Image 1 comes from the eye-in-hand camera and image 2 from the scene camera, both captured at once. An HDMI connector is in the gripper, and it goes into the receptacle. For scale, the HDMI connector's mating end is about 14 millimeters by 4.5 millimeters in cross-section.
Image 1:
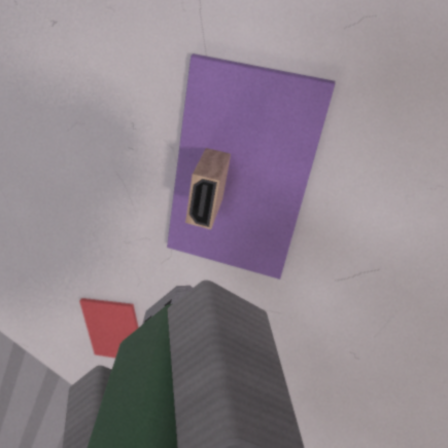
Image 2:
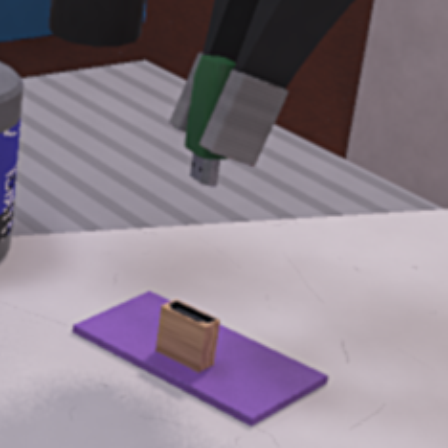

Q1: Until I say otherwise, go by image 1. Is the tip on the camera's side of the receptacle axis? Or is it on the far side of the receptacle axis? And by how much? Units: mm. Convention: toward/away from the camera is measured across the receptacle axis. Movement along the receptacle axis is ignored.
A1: 5.3 mm to the camera's side
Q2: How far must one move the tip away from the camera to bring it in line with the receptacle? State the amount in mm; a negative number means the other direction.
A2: 5.3
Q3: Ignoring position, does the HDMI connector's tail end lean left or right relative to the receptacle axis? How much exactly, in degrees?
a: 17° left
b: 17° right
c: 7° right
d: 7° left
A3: c
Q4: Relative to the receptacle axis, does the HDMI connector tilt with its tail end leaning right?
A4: yes
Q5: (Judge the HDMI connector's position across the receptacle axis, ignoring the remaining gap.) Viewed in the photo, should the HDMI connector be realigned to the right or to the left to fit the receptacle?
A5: Left
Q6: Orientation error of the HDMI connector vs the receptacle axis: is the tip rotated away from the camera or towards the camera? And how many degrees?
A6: 6° away
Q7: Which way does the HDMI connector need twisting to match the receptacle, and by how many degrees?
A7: Counterclockwise, 35°
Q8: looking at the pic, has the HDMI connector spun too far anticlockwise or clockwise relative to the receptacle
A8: clockwise
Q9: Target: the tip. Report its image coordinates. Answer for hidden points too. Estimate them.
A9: (169, 304)
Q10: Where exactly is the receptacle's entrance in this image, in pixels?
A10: (202, 202)
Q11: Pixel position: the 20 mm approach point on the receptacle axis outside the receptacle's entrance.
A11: (183, 244)
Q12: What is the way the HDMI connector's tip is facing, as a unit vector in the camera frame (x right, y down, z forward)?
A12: [0.14, -0.38, 0.92]
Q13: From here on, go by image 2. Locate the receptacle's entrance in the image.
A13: (190, 312)
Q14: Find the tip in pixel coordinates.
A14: (201, 180)
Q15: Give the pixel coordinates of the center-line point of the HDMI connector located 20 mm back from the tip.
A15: (210, 119)
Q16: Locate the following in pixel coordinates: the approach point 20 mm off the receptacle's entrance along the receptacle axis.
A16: (198, 258)
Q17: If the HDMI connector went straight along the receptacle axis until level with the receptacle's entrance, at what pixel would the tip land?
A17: (184, 304)
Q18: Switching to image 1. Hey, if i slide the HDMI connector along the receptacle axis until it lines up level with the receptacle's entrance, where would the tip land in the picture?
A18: (215, 191)
